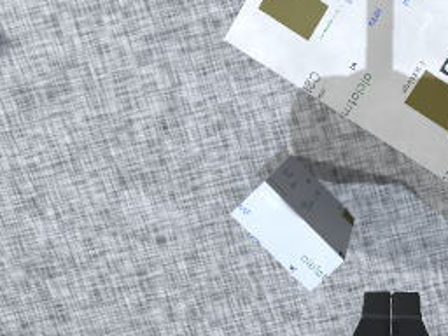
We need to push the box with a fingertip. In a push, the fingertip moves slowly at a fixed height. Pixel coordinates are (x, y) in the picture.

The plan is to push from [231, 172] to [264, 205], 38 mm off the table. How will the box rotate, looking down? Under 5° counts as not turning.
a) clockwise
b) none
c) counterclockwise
c
